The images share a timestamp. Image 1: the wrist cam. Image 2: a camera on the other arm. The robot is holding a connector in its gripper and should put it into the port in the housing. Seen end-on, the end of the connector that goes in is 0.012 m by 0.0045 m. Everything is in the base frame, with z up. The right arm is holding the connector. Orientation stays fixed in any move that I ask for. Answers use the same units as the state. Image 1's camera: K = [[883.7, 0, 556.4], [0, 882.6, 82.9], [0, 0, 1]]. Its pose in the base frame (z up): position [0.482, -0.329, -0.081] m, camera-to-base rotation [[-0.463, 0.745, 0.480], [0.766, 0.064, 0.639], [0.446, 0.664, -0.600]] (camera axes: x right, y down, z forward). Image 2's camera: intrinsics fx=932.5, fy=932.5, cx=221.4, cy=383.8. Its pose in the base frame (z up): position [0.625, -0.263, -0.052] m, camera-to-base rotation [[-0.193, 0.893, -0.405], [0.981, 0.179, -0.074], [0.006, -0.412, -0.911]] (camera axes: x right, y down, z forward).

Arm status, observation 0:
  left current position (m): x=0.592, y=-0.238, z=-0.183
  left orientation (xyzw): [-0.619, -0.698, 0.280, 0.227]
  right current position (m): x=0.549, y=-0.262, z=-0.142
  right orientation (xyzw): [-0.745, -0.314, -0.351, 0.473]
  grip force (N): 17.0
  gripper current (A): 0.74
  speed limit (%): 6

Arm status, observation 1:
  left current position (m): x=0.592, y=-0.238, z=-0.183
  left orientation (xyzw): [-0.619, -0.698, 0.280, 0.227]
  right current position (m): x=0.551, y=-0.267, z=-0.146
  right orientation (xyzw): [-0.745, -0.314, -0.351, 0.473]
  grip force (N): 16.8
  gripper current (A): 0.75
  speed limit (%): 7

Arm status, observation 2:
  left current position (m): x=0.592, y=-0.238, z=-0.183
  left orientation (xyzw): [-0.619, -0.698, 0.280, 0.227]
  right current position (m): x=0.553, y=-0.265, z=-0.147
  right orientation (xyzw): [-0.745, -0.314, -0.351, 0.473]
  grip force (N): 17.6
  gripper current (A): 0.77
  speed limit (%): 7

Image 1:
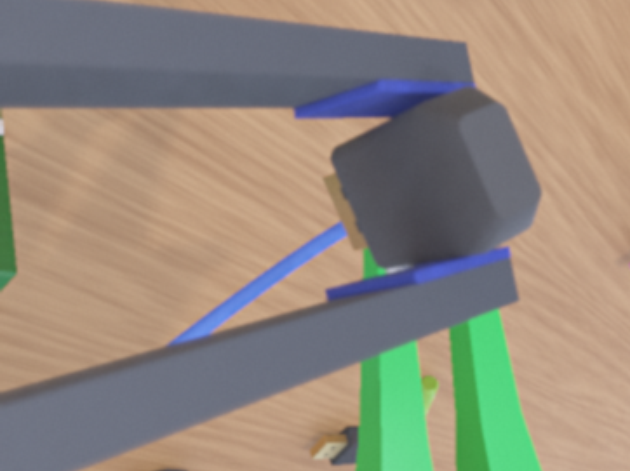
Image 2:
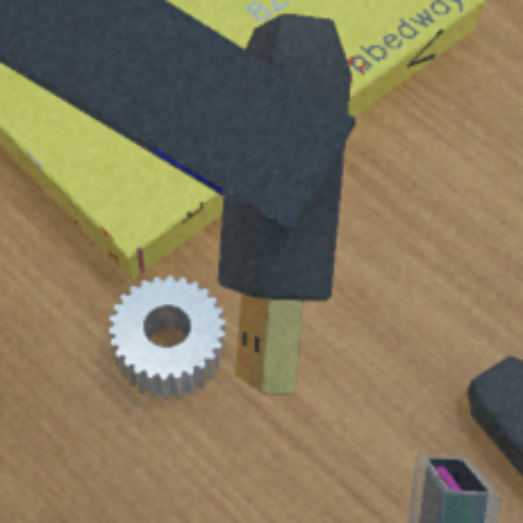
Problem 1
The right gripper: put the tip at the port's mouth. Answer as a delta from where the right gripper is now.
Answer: x=0.005, y=0.027, z=-0.006
